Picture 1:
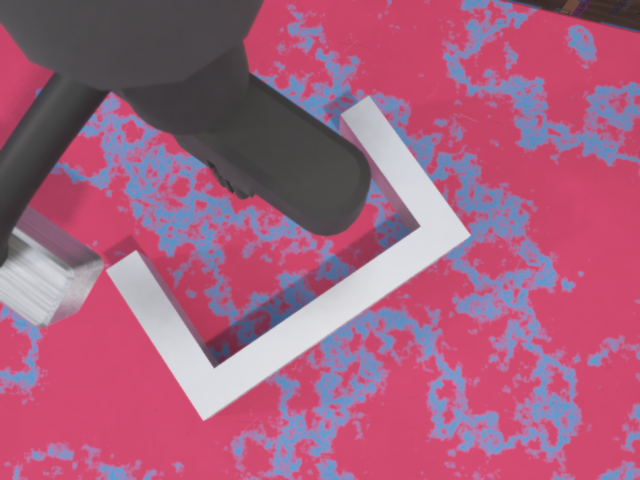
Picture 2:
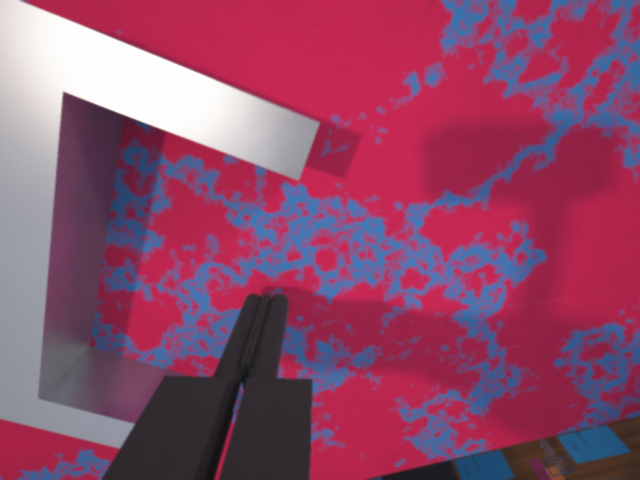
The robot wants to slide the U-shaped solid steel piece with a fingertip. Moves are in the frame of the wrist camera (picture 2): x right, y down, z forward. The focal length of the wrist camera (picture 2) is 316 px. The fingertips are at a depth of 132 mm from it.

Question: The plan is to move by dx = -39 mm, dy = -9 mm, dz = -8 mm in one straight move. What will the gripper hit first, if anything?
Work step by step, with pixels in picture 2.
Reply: Path of the gripper's tip: (267, 304) to (164, 284)
Height above the table: 9 mm to 13 mm
Nothing is in the way.
Answer: Nothing

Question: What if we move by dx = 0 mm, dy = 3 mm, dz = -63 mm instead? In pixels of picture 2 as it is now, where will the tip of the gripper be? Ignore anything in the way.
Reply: (219, 377)

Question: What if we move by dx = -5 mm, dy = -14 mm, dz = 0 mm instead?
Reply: (255, 270)

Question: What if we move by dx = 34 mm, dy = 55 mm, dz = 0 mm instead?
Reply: (349, 434)

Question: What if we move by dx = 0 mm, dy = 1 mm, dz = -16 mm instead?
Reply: (260, 315)

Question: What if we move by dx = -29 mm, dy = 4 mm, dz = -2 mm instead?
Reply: (195, 315)
